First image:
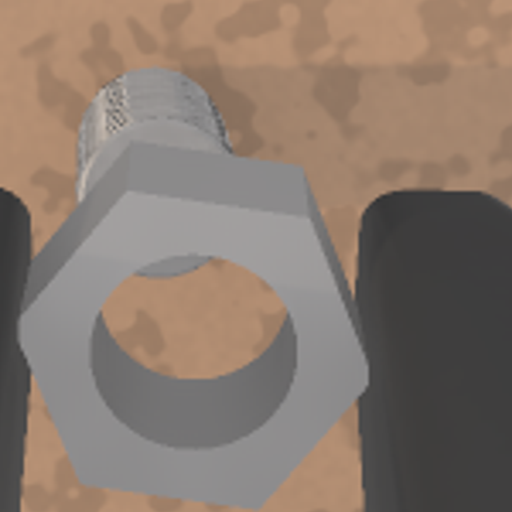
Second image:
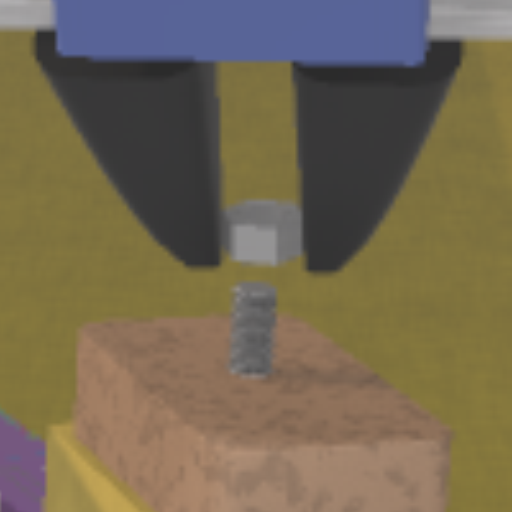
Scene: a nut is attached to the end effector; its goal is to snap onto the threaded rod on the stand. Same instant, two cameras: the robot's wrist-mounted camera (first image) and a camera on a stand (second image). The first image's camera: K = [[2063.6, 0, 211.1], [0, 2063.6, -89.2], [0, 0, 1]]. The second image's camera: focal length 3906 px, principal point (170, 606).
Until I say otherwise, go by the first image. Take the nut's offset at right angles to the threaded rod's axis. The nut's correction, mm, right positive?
-1.2 mm
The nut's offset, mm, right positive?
1.2 mm
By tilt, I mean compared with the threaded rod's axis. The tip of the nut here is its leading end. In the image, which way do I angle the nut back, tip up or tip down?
Tip down
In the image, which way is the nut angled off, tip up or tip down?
Tip up
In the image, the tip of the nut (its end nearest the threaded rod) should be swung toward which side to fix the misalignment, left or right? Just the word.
left
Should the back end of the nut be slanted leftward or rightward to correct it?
It should be slanted rightward.
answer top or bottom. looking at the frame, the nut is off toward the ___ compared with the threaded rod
bottom
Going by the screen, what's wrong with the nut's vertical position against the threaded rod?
It's low
